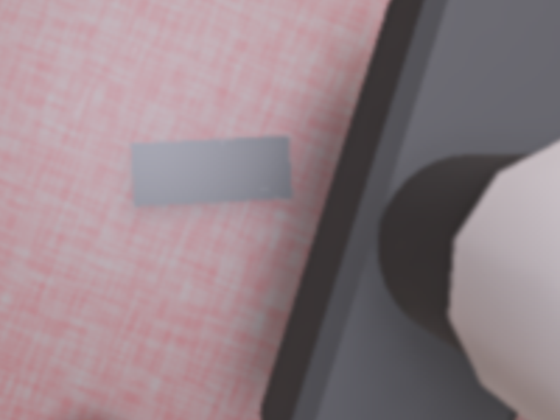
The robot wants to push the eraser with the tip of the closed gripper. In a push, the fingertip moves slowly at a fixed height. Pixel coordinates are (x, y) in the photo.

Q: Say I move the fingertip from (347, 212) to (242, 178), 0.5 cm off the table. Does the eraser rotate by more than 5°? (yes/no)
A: no
